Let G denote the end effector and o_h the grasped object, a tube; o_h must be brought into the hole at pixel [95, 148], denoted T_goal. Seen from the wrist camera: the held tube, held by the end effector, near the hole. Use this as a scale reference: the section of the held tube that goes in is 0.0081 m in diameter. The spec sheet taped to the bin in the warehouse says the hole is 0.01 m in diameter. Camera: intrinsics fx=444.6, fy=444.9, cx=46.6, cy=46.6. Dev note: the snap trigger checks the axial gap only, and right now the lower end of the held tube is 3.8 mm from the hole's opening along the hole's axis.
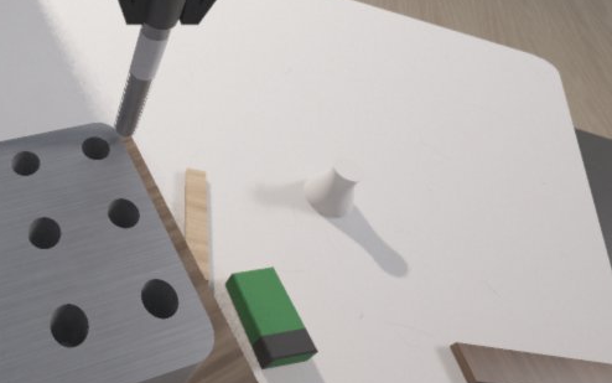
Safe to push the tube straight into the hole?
No. Swing the tube's upper end 3° to the left and 6° away from the viewer, pivoting on its tip. Move the tube 0.009 m to the left and 0.007 m toward the viewer. Then slide it straight in.
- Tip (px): (124, 130)
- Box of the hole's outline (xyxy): [81, 137, 110, 160]
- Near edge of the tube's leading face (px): (122, 139)
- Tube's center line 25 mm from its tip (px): (137, 87)
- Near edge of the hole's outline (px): (93, 159)
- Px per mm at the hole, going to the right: 2.9
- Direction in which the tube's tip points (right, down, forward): [-0.04, 0.68, 0.73]
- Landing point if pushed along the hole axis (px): (122, 137)
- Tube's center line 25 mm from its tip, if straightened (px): (134, 80)
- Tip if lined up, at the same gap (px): (96, 141)
